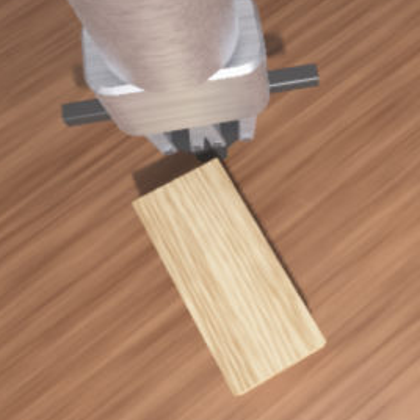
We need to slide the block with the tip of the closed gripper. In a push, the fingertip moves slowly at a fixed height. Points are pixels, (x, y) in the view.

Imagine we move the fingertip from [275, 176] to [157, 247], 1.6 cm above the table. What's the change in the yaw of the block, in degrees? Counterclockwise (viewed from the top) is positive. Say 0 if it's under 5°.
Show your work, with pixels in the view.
In the view, it goes mostly left.
The center of mass is at [230, 276].
The push's line passes above the center of mass.
Pushing left, above the center of mass, turns it counterclockwise.
Answer: 53
